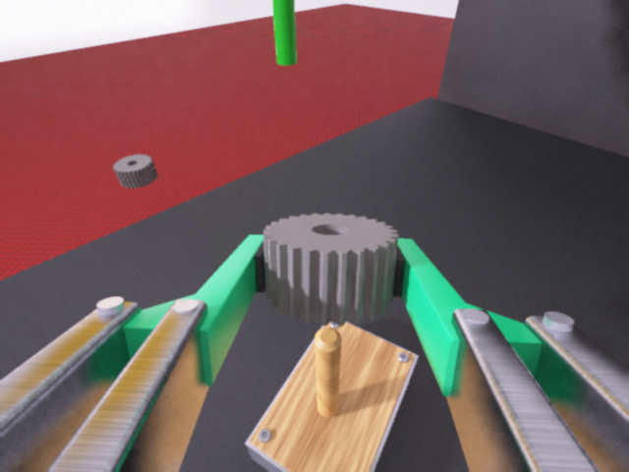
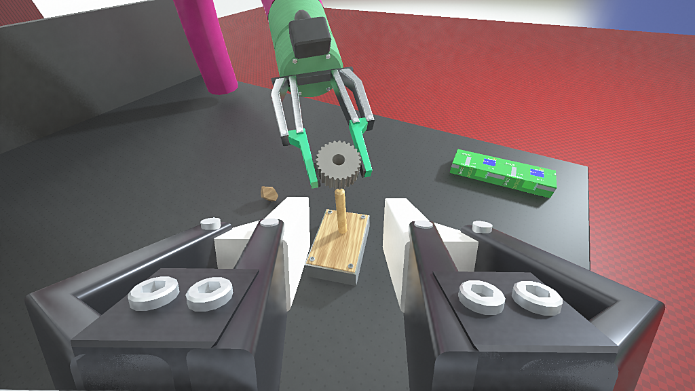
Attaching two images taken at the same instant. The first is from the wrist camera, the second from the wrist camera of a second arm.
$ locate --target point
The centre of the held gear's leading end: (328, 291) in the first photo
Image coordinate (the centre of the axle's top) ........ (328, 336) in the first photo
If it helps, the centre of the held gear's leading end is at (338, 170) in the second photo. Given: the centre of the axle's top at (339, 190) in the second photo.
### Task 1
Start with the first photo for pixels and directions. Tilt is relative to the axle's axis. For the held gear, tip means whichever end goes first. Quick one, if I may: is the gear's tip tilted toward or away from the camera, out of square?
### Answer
Toward
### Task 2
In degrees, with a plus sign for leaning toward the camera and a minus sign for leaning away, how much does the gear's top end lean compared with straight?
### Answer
-24°
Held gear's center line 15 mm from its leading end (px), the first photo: (329, 247)
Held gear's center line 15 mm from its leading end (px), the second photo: (338, 162)
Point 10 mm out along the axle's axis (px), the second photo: (338, 182)
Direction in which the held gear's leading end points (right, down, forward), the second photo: [-0.06, 0.39, 0.92]
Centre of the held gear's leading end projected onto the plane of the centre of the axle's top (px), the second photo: (339, 190)
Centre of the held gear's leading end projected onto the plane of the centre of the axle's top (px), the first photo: (328, 335)
